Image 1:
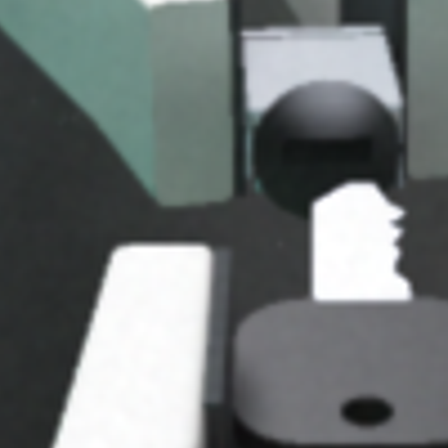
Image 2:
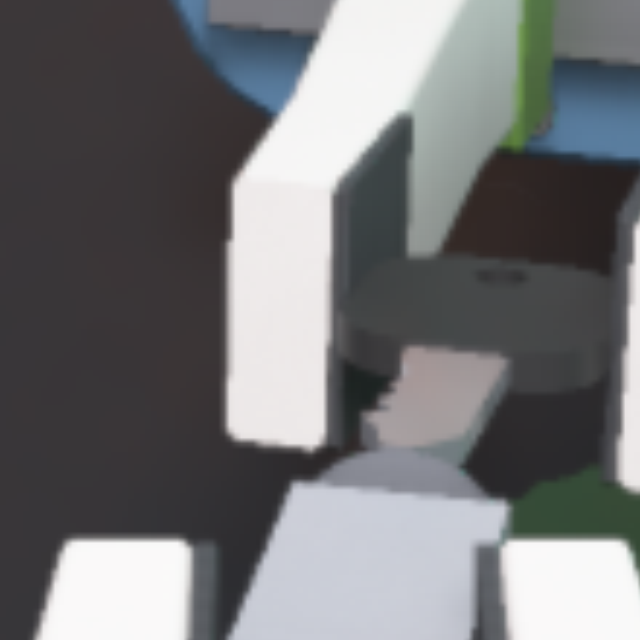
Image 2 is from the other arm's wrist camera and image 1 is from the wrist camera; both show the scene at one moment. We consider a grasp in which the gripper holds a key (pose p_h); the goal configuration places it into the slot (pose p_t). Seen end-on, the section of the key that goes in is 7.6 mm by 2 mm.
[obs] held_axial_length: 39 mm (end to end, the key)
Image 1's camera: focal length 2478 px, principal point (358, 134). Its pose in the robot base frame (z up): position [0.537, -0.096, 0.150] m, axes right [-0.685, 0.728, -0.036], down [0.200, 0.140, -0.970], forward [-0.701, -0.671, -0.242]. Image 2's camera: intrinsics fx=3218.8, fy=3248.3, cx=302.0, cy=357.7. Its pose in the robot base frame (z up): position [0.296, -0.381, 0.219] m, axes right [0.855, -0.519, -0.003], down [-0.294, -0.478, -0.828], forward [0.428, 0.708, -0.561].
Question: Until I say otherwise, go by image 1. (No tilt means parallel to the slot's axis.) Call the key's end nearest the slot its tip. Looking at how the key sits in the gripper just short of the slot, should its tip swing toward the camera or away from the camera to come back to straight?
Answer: Its tip should swing 6° away from the camera.
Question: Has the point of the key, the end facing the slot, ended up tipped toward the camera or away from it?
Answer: Toward the camera
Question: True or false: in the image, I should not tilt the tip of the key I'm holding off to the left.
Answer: False
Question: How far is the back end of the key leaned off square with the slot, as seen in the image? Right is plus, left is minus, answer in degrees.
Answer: -5°
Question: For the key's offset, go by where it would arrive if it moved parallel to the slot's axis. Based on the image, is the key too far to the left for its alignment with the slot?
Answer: No
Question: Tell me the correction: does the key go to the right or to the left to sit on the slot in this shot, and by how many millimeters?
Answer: To the left, 2.2 millimeters
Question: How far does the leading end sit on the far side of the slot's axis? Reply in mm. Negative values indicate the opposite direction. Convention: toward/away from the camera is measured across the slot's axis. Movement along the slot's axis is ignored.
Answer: 0.4
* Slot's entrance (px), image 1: (326, 151)
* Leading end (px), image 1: (360, 197)
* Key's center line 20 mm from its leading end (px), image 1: (364, 322)
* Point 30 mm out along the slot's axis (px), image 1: (350, 289)
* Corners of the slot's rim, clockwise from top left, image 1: (281, 139), (371, 136), (371, 162), (281, 165)
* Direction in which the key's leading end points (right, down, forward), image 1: [-0.01, -0.47, 0.88]
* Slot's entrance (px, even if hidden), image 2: (401, 545)
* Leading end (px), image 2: (396, 459)
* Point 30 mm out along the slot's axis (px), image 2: (473, 334)
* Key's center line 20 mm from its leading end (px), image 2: (460, 359)
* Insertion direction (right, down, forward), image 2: [-0.20, 0.45, -0.87]
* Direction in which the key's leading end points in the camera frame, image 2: [-0.25, 0.33, -0.91]
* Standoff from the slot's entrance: 11.0 mm
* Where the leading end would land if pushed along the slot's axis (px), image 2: (366, 543)
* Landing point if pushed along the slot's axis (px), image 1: (351, 150)
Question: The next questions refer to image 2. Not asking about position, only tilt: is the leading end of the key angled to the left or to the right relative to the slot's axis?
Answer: Left
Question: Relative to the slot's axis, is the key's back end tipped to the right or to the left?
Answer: Right
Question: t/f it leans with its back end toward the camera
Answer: false
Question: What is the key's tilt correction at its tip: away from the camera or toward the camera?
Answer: The tip needs 6° away from the camera.
